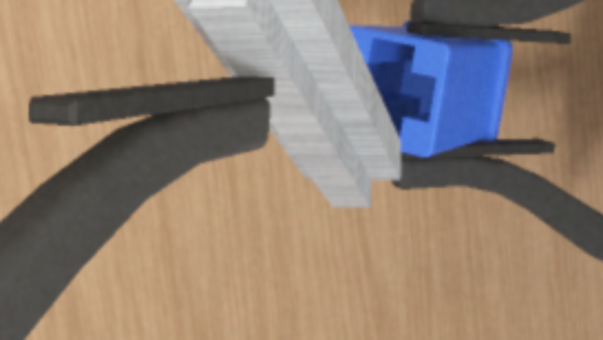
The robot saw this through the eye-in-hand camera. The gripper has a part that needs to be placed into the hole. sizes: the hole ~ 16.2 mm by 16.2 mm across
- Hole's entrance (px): [385, 90]
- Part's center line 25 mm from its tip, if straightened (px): [291, 178]
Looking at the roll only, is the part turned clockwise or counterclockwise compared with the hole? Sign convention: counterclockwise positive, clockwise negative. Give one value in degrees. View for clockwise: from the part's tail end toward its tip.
14
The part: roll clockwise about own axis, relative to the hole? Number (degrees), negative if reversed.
-14
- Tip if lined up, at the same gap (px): [357, 93]
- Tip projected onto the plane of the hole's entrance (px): [383, 153]
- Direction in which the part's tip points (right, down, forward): [0.23, 0.44, 0.87]
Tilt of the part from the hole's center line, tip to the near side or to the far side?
Far side
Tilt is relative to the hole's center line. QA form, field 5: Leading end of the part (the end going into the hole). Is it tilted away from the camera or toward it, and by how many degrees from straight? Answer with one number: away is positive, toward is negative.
14°
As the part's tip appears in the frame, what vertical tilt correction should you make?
Tip tilted up
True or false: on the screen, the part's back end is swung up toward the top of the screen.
True
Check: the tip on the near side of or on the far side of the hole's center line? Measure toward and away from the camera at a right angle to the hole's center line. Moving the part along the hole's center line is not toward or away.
Far side
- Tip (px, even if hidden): [354, 161]
